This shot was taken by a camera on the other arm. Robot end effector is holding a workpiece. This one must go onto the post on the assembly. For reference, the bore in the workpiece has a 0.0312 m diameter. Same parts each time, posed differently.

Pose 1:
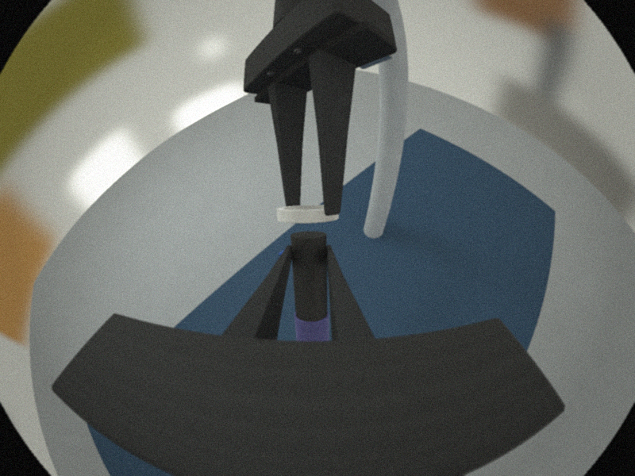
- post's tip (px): [308, 234]

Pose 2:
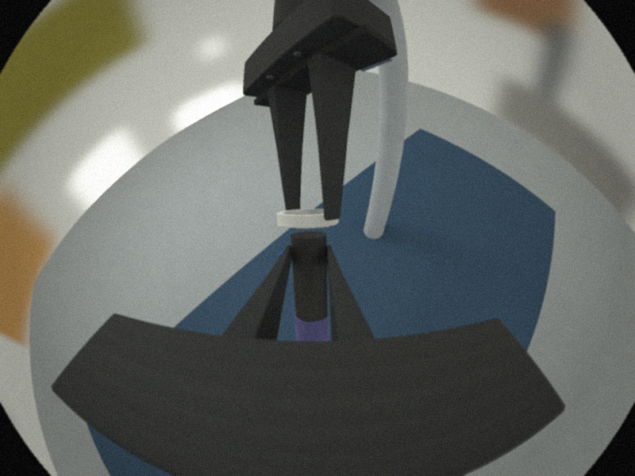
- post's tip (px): [308, 234]

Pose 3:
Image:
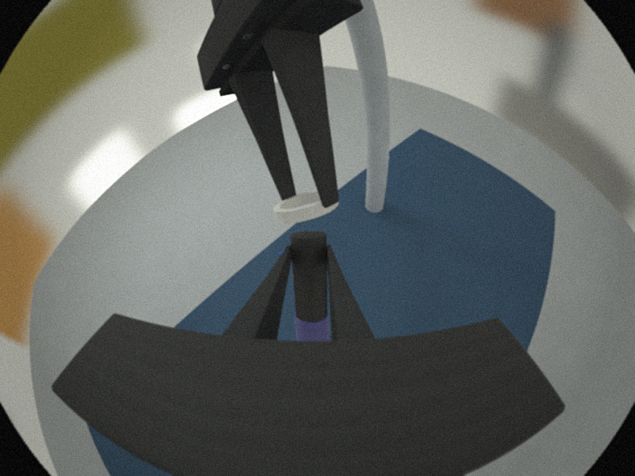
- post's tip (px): [308, 234]

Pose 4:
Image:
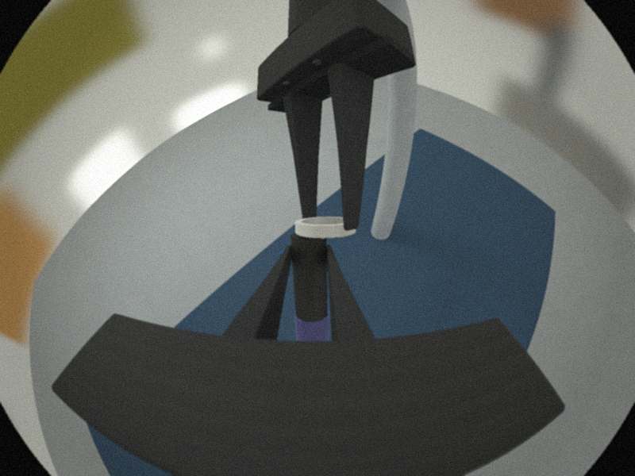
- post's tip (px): [308, 234]

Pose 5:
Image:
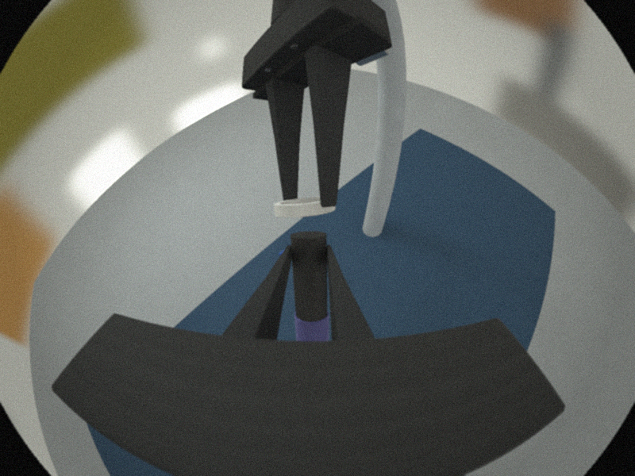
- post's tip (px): [308, 234]

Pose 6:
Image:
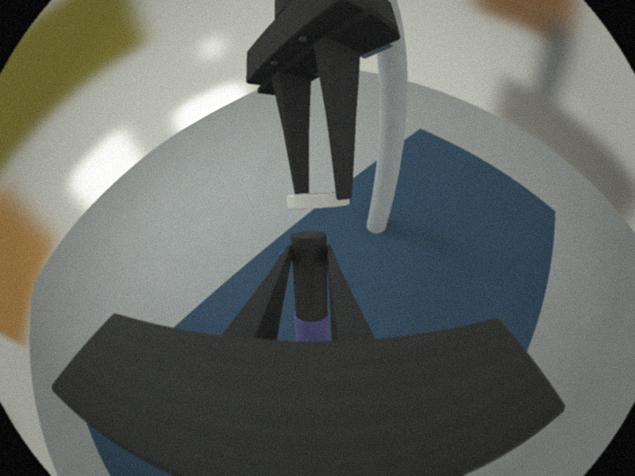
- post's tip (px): [308, 234]

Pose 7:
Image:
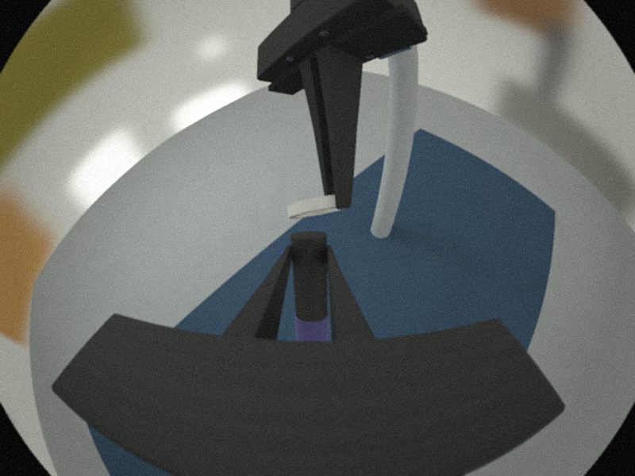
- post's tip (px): [308, 234]

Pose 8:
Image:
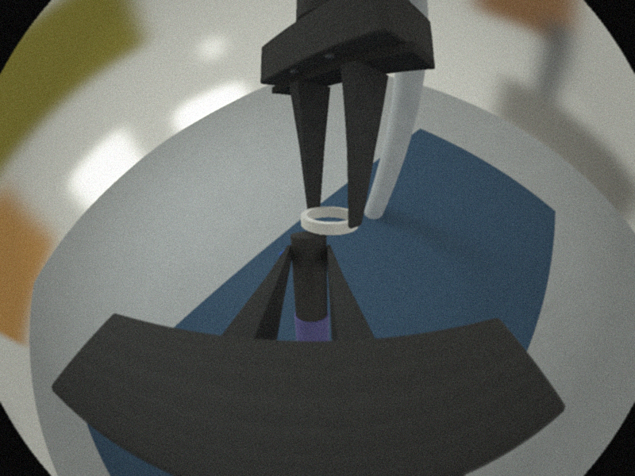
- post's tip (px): [308, 234]
